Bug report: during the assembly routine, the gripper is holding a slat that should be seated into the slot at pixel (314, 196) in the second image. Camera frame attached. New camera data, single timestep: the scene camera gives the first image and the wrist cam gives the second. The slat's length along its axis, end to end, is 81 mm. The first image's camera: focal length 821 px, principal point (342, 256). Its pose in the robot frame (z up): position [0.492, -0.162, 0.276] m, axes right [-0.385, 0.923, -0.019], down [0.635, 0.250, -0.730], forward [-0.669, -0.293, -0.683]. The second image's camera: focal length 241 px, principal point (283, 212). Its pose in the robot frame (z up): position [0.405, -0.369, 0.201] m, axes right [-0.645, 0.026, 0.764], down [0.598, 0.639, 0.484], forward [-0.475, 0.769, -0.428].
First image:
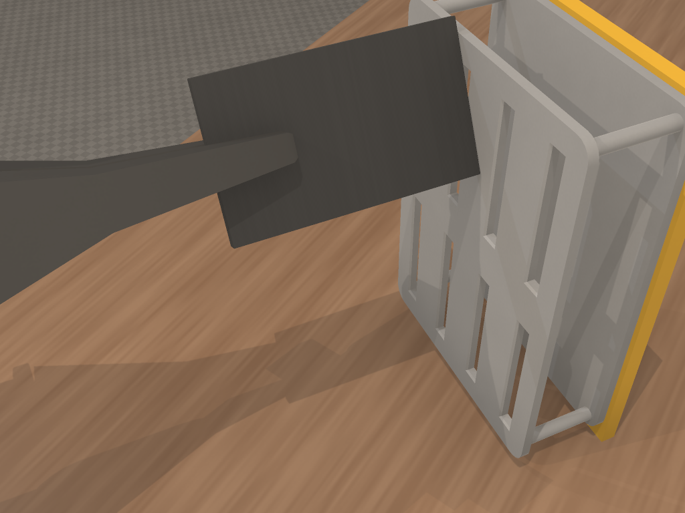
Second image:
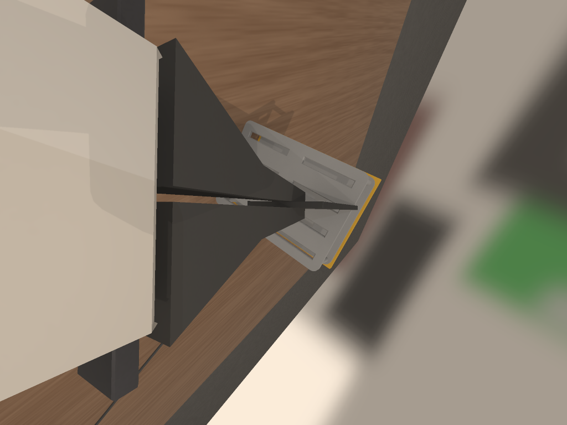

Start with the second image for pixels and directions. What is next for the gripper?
Roll the slat 27° clockwise, as seen from its back end. Shift the slat 8.3 mm toward the top of the picture and 14.6 mm further from the camera. Then slide it straight in.
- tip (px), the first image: (465, 96)
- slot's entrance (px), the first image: (458, 137)
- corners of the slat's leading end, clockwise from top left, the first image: (449, 16), (455, 15), (480, 173), (475, 172)
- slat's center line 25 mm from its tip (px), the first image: (392, 116)
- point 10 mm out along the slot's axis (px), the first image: (430, 145)
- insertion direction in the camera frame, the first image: [0.91, -0.29, 0.29]
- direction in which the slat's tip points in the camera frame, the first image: [0.91, -0.29, 0.29]
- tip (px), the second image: (328, 207)
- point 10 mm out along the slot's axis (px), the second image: (309, 195)
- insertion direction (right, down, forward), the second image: [0.49, 0.00, 0.87]
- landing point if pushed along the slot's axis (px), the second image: (328, 207)
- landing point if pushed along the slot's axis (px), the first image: (466, 96)

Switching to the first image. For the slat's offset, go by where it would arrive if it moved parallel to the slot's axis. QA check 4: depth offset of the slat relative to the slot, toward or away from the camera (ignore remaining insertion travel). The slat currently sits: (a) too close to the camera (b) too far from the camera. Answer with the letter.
a

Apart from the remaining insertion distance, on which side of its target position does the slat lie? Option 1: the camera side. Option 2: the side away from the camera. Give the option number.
1
